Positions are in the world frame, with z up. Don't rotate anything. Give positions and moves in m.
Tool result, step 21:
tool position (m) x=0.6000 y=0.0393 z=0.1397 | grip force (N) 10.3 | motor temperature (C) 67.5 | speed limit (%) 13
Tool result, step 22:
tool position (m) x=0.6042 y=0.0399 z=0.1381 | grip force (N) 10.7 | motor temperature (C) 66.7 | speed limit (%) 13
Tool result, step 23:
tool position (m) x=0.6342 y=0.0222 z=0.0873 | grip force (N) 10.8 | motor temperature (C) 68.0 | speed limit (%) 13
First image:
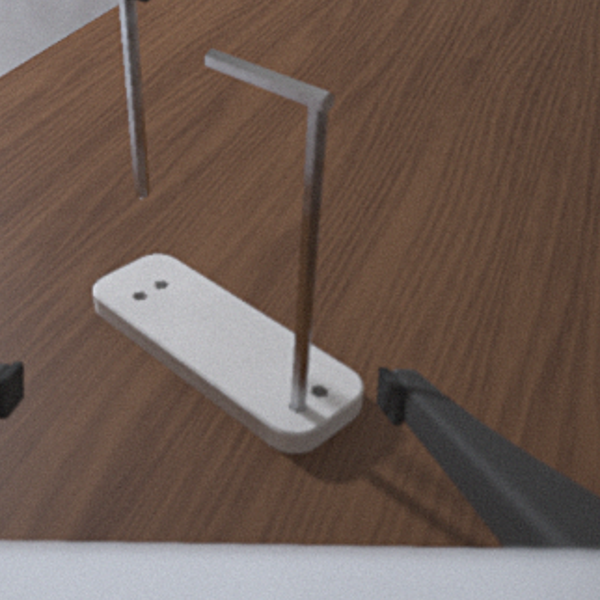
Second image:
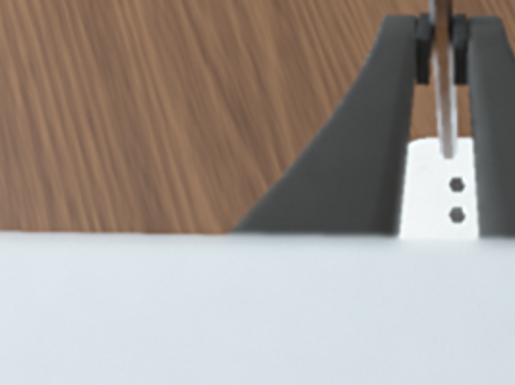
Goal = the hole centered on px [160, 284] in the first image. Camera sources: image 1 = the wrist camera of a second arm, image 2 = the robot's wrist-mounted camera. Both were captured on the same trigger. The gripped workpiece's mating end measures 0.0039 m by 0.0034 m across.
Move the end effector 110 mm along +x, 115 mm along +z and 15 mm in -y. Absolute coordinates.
x=0.7442 y=0.0072 z=0.2023

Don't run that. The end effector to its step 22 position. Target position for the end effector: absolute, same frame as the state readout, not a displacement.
x=0.6042 y=0.0399 z=0.1381
